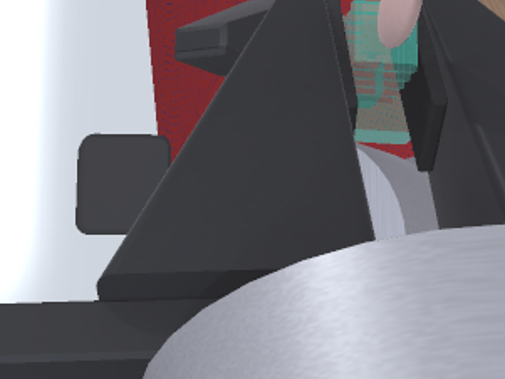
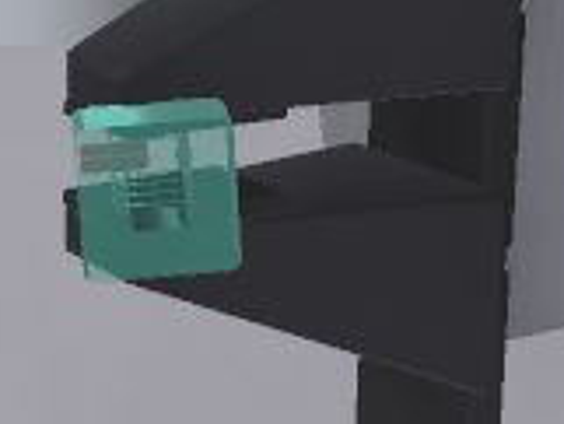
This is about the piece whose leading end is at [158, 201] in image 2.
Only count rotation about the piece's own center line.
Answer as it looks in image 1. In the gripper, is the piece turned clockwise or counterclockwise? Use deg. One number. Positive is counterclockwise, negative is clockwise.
-5
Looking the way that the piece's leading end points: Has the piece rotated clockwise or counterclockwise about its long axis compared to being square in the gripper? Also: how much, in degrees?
5° clockwise
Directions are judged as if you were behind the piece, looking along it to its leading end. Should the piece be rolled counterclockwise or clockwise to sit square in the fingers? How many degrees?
5° counterclockwise
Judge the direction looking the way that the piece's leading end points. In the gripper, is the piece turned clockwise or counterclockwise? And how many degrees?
5° clockwise
